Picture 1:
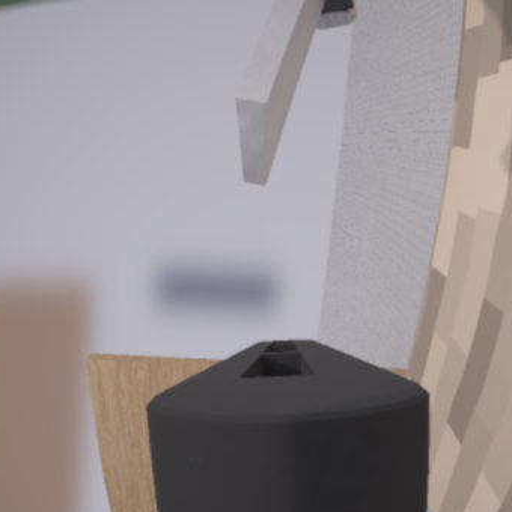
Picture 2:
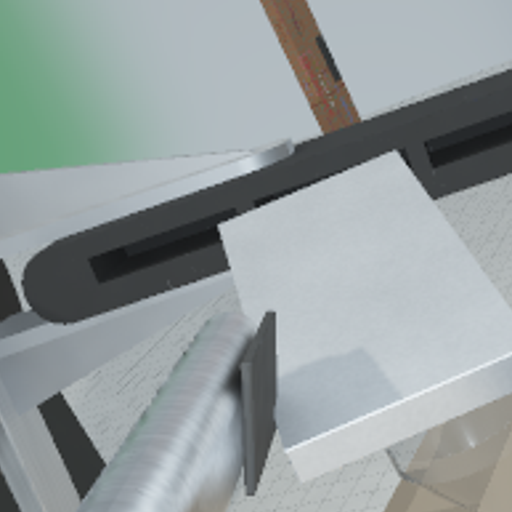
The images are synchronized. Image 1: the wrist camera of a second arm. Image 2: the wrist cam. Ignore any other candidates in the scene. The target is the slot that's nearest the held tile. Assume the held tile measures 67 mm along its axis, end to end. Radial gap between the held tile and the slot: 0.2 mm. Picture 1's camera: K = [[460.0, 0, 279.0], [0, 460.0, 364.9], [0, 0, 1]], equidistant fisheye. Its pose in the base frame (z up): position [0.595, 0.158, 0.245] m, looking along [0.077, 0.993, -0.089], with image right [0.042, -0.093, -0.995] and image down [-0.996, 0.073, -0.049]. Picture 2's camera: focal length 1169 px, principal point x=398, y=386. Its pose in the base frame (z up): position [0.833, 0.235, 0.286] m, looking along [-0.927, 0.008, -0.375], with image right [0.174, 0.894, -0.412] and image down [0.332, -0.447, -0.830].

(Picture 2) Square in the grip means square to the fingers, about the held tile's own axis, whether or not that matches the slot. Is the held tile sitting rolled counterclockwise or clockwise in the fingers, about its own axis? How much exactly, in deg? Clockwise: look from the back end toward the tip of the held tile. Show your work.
Across its tip, its midline runs from x=224, y=238 to x=400, y=163
Square in the fingers, that would run from x=216, y=209 to x=405, y=192
So it's rolled about 19° counterclockwise
=> counterclockwise, 19°
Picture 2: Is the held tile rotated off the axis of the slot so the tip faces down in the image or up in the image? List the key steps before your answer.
Tip at x=312, y=200
50 mm back along its center line: x=382, y=344
If it were straight, that would be at x=283, y=265
The difference has a component of 83.5 px down in the image
At about 7.76 px/mm, that's 83.5 / 7.76 = 10.8 mm
Its back end leans asin(10.8 / 50) = 12° that way, so its tip points up in the image
=> up
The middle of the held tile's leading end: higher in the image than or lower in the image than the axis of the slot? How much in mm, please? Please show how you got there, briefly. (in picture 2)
Tip at x=312, y=200, slot at x=333, y=188
Gap along the axis ≈ 38.7 mm
Pushed straight in, it lands at x=326, y=169
Its miss has a component of 19.0 px up in the image
Scale that way ≈ 5.16 px/mm
Offset = 19.0 / 5.16 = 3.7 mm
=> higher, 3.7 mm
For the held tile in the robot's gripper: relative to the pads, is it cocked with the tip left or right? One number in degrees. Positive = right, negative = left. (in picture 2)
-14
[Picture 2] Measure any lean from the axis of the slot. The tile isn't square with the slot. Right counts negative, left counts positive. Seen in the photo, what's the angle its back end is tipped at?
-14°
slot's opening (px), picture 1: x=281, y=347
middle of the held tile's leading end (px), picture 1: x=252, y=148
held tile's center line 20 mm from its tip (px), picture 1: x=277, y=74
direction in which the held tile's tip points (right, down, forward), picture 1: [-0.24, 0.97, -0.08]
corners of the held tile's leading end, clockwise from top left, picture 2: x=217, y=224, x=395, y=149, x=405, y=177, x=230, y=252
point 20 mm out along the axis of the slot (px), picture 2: x=327, y=204
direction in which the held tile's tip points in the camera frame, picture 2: [-0.24, -0.50, 0.83]
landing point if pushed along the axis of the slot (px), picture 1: x=260, y=348
